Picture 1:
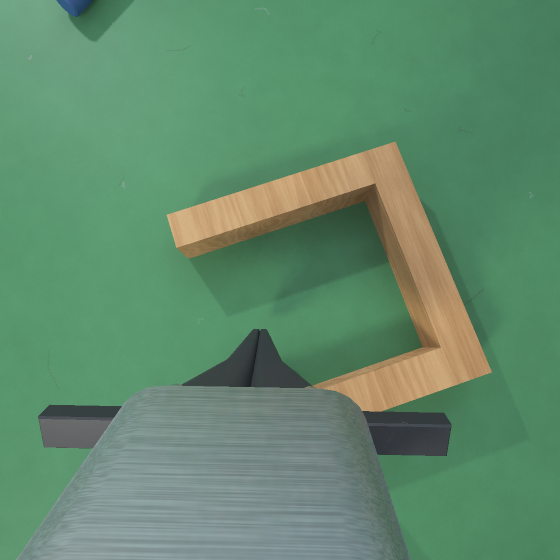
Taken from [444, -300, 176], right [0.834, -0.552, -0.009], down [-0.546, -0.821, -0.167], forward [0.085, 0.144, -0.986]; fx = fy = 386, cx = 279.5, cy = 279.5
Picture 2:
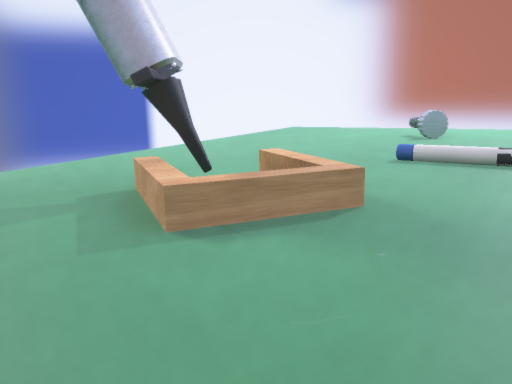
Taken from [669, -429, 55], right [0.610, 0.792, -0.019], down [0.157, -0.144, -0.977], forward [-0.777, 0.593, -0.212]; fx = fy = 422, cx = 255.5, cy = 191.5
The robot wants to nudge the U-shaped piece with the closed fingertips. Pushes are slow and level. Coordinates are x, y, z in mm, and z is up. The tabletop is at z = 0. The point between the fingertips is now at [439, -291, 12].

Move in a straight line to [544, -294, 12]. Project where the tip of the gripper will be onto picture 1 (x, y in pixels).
[462, 207]

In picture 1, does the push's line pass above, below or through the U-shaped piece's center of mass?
Through it

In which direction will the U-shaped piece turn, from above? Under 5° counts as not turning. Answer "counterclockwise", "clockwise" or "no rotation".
no rotation

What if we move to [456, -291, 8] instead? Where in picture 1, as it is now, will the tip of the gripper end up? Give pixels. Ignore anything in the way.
[293, 312]

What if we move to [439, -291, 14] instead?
[259, 333]
